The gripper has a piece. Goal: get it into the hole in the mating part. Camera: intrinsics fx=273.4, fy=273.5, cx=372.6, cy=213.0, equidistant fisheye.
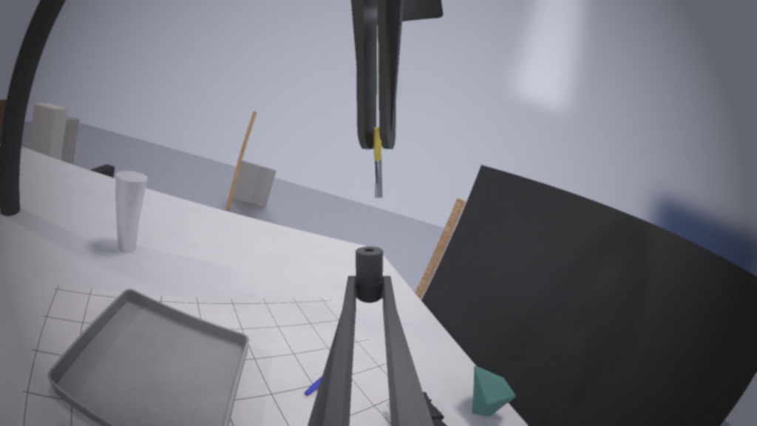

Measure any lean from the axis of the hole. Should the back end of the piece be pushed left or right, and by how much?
Right, 1.8°
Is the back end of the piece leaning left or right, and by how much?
Left, 1.8°
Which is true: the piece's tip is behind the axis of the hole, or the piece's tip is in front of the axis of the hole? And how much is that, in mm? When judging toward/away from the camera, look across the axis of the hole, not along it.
behind, 1 mm
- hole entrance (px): (369, 250)
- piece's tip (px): (378, 197)
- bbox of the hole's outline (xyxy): [363, 248, 374, 251]
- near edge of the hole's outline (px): (369, 251)
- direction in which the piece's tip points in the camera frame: [0.03, 0.98, 0.17]
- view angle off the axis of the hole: 72.5°
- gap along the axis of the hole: 23 mm
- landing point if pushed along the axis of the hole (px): (378, 249)
